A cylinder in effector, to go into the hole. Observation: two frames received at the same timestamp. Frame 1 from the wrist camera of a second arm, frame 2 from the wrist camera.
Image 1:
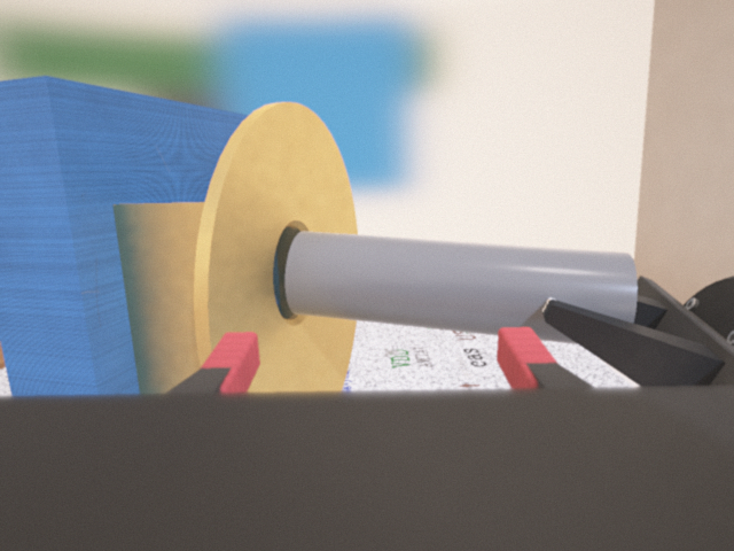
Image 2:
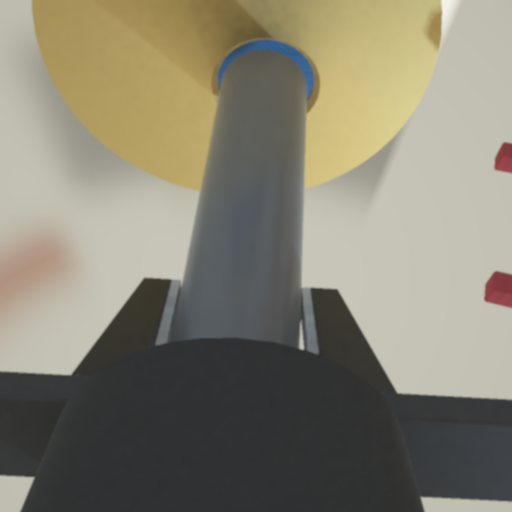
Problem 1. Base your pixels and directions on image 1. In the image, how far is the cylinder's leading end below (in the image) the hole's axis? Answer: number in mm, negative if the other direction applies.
0

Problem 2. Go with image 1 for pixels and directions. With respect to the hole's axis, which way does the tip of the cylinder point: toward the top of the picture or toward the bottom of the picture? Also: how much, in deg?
3° up

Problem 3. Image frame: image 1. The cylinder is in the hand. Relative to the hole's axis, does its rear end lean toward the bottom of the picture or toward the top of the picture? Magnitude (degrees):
3° down

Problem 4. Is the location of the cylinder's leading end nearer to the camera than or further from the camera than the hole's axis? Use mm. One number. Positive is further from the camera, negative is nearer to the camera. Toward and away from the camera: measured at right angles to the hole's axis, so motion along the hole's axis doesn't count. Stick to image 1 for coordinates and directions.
1

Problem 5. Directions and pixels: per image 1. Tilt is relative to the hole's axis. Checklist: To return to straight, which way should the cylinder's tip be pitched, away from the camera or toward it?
The tip should be pitched 3° away from the camera.
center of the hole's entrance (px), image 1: (297, 273)
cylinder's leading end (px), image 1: (301, 272)
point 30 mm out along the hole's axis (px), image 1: (375, 274)
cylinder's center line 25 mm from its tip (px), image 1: (367, 278)
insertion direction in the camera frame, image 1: [-0.96, -0.02, 0.28]
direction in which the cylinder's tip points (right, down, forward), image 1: [-0.97, -0.08, 0.22]
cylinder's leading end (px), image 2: (263, 90)
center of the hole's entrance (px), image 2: (265, 88)
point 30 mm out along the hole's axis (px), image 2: (263, 149)
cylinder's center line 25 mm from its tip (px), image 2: (258, 137)
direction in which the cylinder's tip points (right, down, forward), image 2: [0.08, -0.82, 0.56]
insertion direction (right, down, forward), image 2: [0.04, -0.86, 0.50]
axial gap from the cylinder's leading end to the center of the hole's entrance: 1 mm
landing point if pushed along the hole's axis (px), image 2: (263, 88)
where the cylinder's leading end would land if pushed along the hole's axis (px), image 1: (297, 272)

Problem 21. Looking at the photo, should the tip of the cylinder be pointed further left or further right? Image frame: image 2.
It should be pointed further left.
